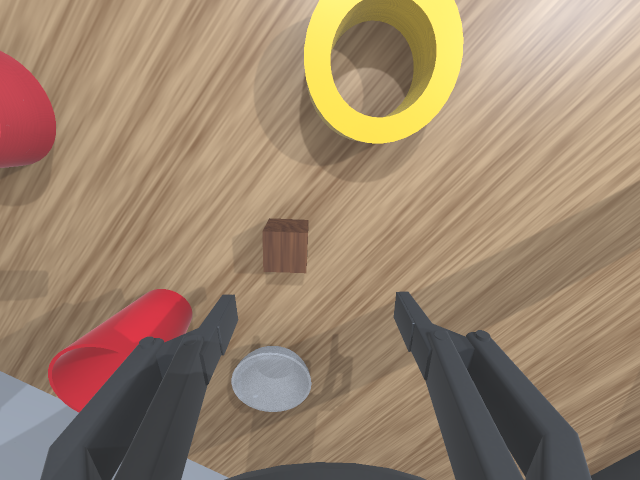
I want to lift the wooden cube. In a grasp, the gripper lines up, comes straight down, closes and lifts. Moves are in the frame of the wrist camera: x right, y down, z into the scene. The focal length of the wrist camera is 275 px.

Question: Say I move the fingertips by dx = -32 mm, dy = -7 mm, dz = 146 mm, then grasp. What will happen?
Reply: It's held firmly, and lifts cleanly.

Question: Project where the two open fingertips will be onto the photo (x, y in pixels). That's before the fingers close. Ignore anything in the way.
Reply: [249, 265] and [324, 264]

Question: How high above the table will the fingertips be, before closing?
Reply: 25 mm

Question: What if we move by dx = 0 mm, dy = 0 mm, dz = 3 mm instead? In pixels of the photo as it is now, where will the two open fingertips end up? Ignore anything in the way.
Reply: [238, 306] and [393, 303]

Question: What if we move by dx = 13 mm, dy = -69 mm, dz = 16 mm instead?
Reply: [269, 170] and [410, 169]

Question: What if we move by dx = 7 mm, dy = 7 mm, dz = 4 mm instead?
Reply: [254, 319] and [407, 316]

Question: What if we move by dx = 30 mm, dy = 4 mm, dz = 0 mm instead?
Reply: [298, 315] and [456, 312]
